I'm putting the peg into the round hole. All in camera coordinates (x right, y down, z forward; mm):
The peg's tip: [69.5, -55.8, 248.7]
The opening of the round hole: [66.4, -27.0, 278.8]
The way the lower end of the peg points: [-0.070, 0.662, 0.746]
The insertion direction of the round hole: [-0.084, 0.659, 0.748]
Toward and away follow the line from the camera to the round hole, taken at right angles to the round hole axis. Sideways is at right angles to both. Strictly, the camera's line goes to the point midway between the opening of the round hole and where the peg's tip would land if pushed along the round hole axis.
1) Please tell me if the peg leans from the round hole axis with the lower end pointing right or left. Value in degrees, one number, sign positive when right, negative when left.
1
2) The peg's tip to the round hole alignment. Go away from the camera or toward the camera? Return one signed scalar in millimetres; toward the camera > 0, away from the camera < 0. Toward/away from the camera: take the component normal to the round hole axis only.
1
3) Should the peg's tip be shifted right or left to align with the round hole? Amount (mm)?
right, 1 mm
